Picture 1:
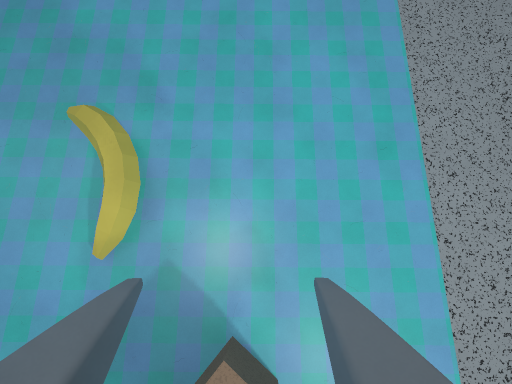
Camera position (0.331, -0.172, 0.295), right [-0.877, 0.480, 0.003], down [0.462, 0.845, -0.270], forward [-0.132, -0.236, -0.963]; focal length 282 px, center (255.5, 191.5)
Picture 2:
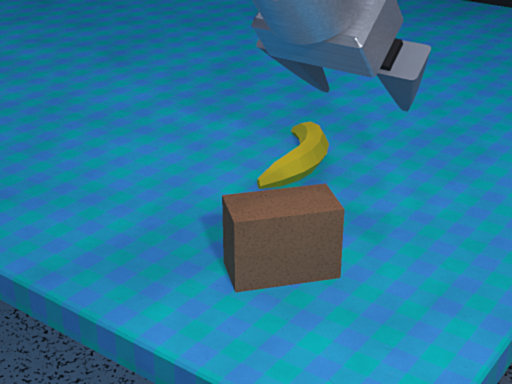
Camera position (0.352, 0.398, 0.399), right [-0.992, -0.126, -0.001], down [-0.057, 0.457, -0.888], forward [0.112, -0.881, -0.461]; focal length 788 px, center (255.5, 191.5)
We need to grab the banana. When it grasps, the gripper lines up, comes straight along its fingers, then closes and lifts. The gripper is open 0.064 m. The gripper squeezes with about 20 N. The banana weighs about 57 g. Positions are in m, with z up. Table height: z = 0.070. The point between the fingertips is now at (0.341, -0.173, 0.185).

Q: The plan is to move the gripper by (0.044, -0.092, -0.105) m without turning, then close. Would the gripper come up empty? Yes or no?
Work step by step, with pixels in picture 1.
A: Open fingertips: (97, 197) and (178, 197)
Their height above the table: 0.010 m
Way in: clear.
The fingers overlap it by 0.019 m from their tips.
Width at the pads: 0.028 m
Once gripped, the pads press on it about 10° from head-on.
Weight: about 57 g
Center of mass: (110, 166)
The pads can hold that.
Answer: No

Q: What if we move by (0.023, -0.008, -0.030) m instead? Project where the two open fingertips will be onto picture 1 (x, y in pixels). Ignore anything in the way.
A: (115, 287) and (251, 287)

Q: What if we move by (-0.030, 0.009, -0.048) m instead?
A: (235, 266) and (353, 266)

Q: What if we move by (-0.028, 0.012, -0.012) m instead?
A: (228, 273) and (381, 273)

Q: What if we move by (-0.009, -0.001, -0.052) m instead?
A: (192, 268) and (308, 268)
